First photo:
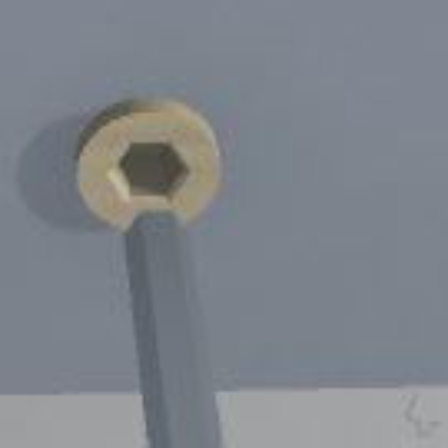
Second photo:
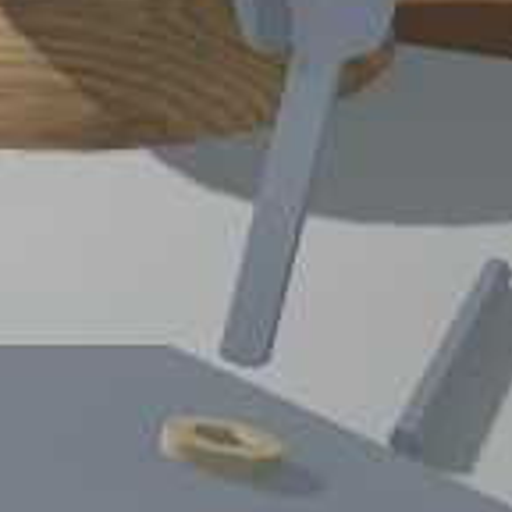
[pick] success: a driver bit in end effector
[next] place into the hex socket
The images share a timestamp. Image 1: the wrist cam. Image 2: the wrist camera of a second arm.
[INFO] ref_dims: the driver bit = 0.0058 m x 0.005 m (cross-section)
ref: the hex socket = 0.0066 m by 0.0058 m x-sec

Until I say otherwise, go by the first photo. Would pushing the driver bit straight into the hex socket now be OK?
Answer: Yes. It's lined up and straight, so guide it straight in.
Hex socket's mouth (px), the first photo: [148, 173]
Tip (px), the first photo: [155, 232]
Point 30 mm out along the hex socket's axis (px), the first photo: [183, 410]
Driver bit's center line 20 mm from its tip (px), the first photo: [179, 397]
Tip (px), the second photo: [243, 360]
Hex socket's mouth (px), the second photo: [224, 435]
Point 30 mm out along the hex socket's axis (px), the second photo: [290, 172]
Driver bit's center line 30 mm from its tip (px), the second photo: [309, 94]
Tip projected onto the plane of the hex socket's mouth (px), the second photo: [224, 436]
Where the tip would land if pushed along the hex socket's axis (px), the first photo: [147, 171]
